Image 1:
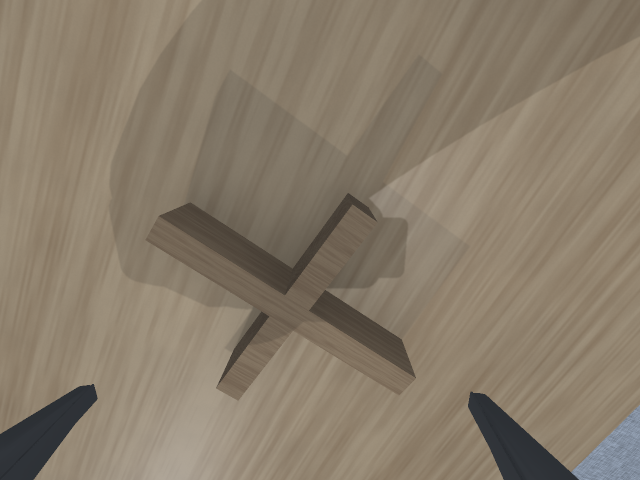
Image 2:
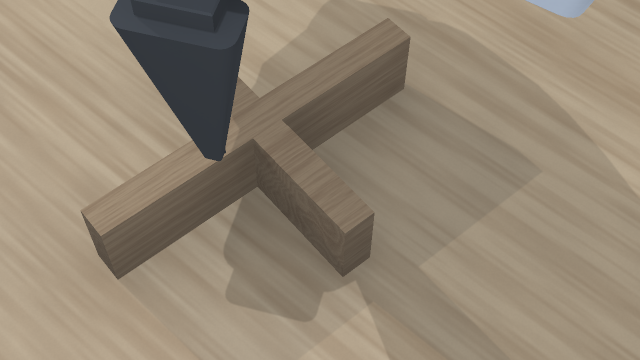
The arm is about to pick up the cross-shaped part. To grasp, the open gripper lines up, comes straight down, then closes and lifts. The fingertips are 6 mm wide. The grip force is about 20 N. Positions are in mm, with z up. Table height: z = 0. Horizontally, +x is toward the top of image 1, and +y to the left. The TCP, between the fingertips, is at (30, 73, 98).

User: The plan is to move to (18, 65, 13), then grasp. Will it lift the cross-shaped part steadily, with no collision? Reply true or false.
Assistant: true

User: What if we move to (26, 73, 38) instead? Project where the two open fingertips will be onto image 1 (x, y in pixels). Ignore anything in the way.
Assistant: (186, 304) and (413, 307)

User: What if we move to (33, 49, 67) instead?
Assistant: (211, 326) and (499, 330)
